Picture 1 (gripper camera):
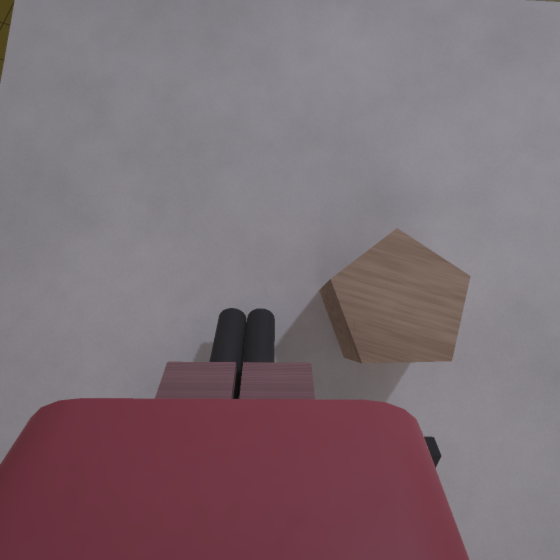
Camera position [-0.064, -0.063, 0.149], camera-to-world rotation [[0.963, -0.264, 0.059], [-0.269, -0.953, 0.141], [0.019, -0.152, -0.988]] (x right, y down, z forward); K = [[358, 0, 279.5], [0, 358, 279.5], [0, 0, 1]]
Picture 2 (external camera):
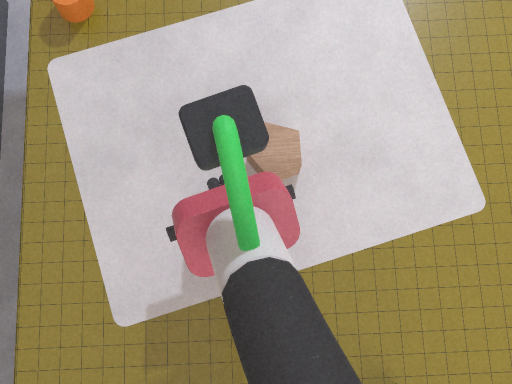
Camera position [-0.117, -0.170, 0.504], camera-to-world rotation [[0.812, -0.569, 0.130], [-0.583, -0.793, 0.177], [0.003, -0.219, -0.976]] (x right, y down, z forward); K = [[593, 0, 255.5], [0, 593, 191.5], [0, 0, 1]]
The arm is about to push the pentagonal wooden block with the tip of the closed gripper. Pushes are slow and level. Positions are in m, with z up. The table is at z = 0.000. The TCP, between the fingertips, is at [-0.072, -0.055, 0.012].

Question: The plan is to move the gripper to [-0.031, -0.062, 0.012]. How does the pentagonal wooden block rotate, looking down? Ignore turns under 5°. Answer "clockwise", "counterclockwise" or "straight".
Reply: straight

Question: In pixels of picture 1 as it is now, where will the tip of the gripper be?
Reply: [355, 308]

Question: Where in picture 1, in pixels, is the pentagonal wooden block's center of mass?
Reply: [388, 304]

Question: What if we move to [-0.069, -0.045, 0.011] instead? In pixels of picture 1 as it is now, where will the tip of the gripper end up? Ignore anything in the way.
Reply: [248, 291]
